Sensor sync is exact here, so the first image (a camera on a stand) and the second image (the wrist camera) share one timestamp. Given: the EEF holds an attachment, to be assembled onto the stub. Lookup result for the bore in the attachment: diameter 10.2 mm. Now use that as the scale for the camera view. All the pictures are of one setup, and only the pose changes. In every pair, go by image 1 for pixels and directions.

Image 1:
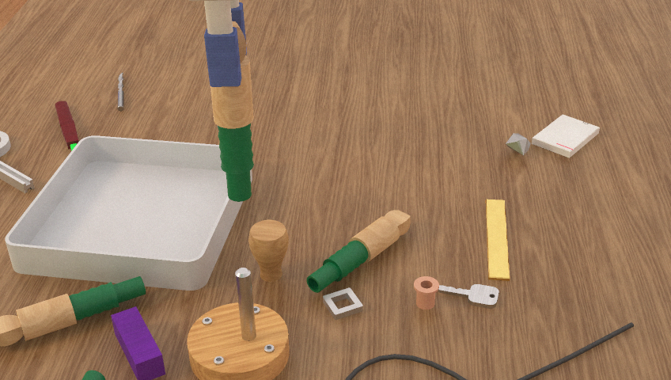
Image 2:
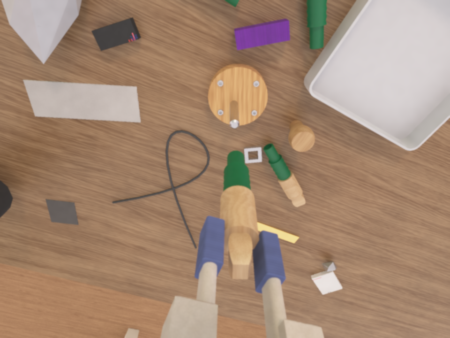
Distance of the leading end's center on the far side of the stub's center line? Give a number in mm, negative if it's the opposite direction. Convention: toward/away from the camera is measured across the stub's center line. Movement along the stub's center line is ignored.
+1
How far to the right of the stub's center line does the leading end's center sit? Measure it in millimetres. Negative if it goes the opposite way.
+3
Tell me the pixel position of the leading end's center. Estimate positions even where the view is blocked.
(239, 195)

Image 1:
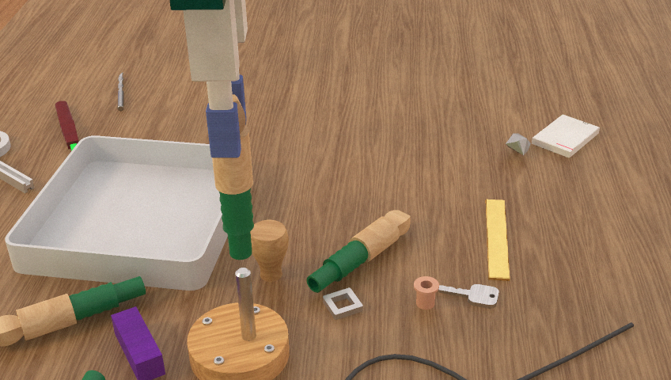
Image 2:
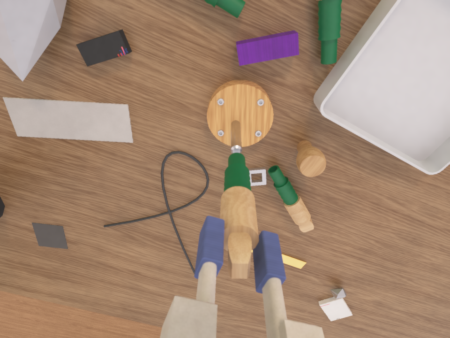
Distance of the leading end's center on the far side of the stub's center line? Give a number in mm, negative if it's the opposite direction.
0
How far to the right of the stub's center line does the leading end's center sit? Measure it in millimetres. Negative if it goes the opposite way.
0
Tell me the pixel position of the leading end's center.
(240, 253)

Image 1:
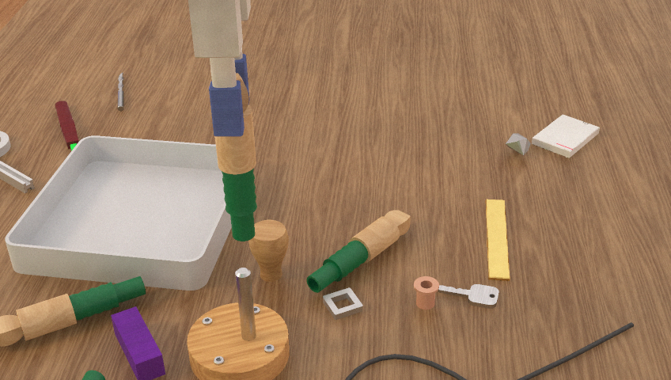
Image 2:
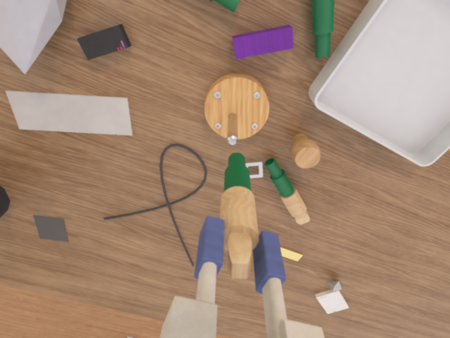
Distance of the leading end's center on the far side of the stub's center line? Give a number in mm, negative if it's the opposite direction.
+4
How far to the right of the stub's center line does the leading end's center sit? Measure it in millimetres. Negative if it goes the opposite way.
+3
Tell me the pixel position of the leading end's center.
(243, 234)

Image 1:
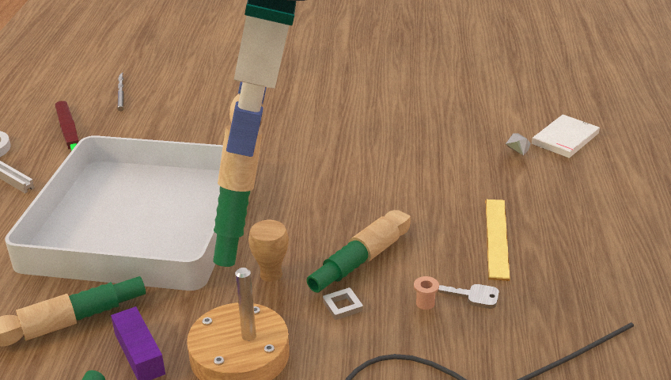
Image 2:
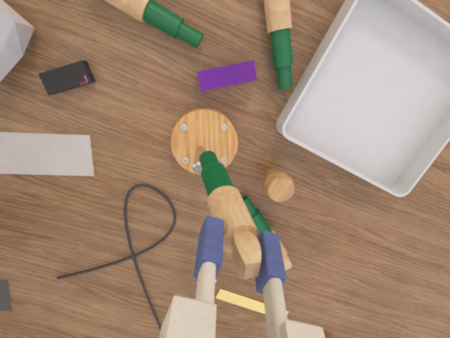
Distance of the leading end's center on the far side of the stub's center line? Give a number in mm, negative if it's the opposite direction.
+6
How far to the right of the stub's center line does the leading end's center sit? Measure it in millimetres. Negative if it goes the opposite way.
-11
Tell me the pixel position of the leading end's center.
(224, 262)

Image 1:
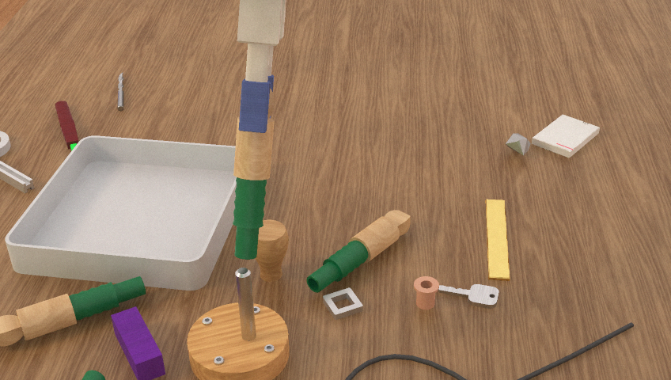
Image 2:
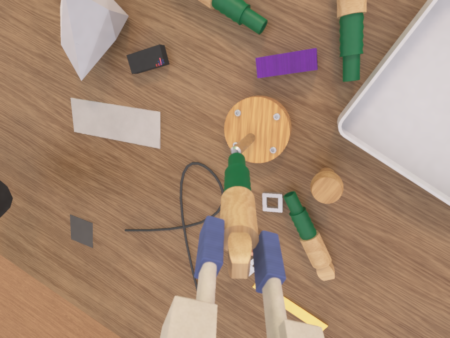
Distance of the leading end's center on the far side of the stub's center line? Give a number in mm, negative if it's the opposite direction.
+4
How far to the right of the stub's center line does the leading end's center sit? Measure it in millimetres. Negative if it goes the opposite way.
+3
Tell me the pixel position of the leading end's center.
(245, 256)

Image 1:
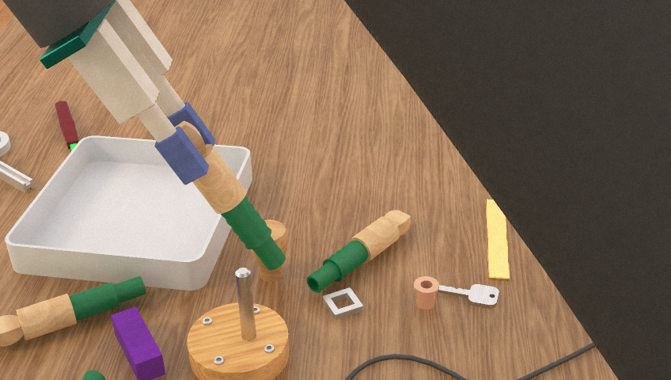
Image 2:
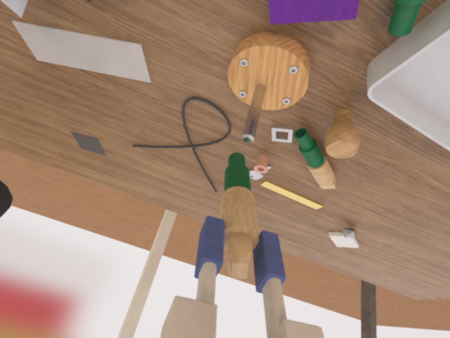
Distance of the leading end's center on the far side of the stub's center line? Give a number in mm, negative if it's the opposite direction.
-3
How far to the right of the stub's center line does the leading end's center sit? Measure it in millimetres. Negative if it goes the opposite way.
+21
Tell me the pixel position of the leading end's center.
(276, 262)
